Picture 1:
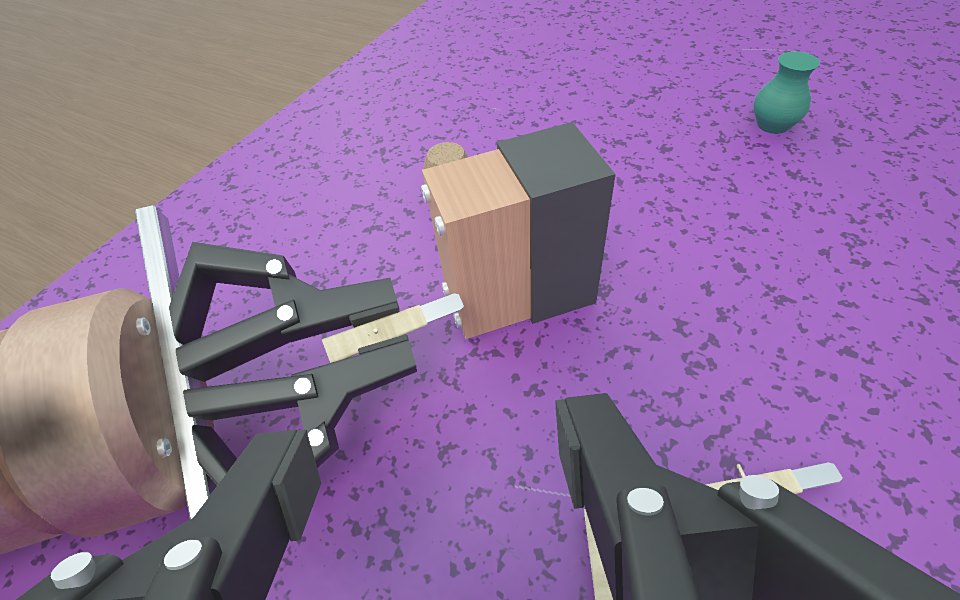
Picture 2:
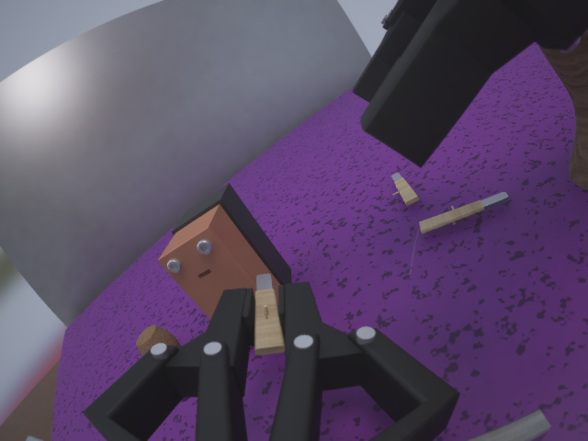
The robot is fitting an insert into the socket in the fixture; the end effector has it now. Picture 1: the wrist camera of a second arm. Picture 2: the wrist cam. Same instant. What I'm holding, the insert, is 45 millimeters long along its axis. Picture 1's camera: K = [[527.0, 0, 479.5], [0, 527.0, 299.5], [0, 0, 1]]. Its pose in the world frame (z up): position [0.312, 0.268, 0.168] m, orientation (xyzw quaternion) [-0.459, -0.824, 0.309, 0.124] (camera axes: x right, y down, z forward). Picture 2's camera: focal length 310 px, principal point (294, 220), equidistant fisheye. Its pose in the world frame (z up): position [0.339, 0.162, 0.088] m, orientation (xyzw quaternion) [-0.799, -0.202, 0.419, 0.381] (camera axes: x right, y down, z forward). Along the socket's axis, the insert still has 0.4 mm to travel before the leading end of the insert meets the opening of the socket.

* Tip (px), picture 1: (461, 300)
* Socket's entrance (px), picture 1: (439, 231)
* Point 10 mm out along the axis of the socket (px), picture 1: (410, 239)
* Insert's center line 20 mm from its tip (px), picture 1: (403, 322)
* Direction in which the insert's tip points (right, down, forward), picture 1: [0.91, -0.35, 0.23]
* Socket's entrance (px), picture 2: (204, 273)
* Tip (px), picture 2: (263, 275)
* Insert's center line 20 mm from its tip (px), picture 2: (265, 302)
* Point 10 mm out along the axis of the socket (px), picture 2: (199, 287)
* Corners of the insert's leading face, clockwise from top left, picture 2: (257, 274), (269, 273), (269, 275), (258, 276)
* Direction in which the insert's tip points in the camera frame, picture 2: [-0.13, -0.31, 0.94]
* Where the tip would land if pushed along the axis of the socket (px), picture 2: (263, 274)
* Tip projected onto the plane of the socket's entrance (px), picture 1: (462, 300)

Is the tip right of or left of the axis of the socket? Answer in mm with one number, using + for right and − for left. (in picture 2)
24

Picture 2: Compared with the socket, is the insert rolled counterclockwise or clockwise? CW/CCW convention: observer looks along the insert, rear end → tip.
Clockwise

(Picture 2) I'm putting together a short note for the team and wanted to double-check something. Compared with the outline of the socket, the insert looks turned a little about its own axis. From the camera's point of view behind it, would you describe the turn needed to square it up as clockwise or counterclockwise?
Counterclockwise

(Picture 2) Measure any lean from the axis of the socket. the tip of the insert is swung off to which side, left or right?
left

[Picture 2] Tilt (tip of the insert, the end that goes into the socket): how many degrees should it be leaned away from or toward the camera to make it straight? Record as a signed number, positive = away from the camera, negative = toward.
-6°

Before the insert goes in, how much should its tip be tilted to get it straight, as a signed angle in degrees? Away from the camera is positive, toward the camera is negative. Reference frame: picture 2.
-6°

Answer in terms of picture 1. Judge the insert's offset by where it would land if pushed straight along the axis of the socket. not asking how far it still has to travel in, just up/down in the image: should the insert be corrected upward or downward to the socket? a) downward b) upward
b
